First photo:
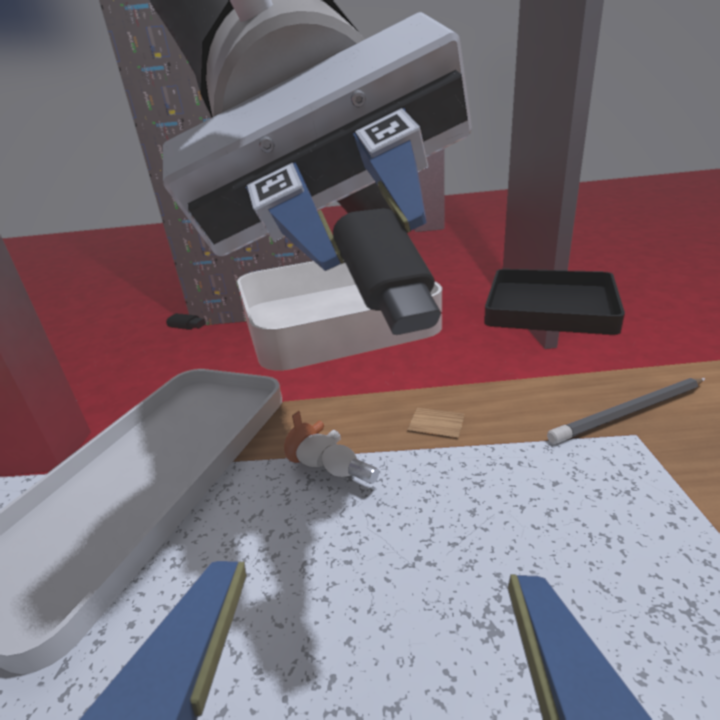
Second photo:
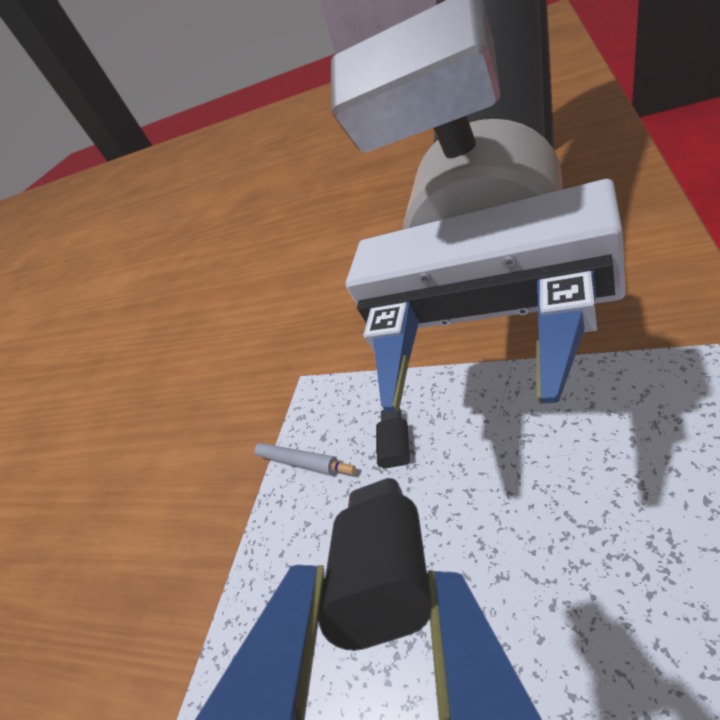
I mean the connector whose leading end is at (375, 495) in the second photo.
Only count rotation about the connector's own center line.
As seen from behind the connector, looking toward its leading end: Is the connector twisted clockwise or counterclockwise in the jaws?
Counterclockwise
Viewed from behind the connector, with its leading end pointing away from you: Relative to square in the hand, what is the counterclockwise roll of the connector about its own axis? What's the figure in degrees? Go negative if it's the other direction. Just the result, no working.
25
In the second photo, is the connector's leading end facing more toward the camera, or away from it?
Away
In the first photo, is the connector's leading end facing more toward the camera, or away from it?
Toward
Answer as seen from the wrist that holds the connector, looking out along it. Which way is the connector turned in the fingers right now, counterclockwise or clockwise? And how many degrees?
25 deg counterclockwise
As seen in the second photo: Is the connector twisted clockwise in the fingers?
No
